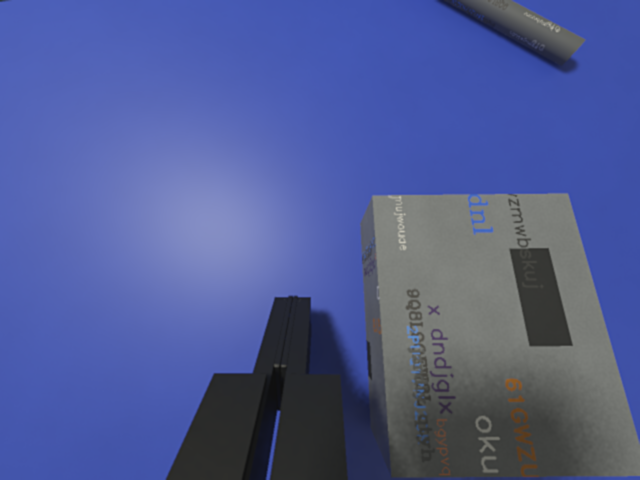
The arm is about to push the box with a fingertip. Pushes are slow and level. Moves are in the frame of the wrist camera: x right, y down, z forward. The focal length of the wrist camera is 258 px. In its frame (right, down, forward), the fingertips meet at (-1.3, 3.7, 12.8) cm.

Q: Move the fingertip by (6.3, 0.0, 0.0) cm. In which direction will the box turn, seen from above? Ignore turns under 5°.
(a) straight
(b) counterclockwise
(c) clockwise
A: a

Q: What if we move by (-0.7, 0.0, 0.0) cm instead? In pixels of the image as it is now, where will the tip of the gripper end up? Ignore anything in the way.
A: (279, 314)

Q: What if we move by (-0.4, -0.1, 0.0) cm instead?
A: (286, 311)

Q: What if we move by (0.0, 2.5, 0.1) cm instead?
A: (294, 364)

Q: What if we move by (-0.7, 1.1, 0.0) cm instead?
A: (279, 336)

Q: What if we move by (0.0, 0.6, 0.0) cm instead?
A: (293, 327)

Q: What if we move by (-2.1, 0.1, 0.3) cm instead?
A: (252, 315)
